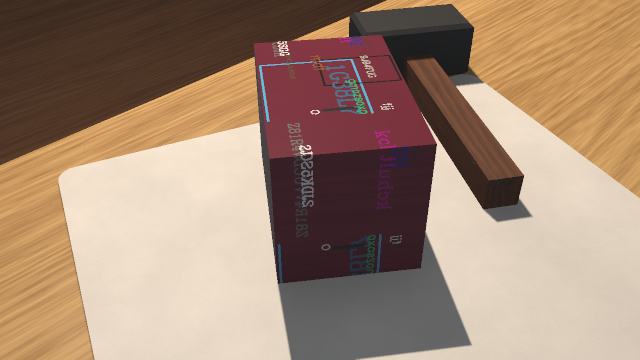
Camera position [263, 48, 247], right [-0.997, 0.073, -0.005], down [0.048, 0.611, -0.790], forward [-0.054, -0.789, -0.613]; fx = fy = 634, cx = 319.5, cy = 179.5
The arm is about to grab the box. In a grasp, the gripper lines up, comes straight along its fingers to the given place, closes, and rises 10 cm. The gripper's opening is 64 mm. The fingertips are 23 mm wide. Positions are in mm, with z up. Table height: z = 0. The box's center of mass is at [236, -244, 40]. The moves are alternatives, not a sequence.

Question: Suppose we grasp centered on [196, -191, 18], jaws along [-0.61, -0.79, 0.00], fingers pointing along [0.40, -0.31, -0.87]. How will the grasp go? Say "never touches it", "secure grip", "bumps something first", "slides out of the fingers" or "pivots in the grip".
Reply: slides out of the fingers

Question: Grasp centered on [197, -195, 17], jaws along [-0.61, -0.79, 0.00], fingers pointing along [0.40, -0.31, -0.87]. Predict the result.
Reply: It slips out as the fingers close.
